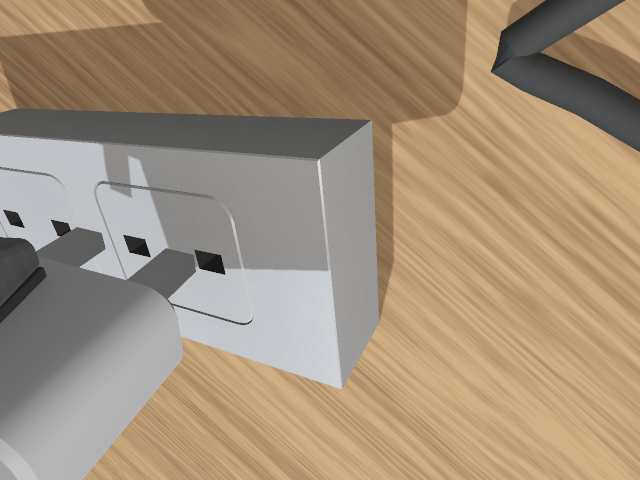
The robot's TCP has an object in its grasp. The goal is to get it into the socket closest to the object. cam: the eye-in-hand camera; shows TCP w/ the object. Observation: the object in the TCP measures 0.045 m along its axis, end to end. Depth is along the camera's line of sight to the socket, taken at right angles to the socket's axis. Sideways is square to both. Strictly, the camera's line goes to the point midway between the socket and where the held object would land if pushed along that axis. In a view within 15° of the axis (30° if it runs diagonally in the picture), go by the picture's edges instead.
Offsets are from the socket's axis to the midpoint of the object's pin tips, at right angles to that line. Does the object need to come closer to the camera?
No.
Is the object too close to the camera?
Yes.
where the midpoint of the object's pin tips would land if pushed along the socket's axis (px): [162, 230]
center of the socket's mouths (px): [171, 253]
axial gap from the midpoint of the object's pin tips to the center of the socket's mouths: 7 mm
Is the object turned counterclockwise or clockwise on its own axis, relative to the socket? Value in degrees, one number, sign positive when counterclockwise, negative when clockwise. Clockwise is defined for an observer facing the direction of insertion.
-7
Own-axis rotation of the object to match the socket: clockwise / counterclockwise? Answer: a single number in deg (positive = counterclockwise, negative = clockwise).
7
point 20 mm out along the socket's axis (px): [96, 306]
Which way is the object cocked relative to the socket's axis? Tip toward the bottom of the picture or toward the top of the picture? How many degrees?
up, 4 degrees
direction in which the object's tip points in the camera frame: [0.33, -0.48, 0.82]
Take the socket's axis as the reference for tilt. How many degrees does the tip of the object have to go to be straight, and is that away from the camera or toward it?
7°, toward the camera
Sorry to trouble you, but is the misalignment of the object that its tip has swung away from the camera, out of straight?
Yes
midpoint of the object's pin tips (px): [136, 247]
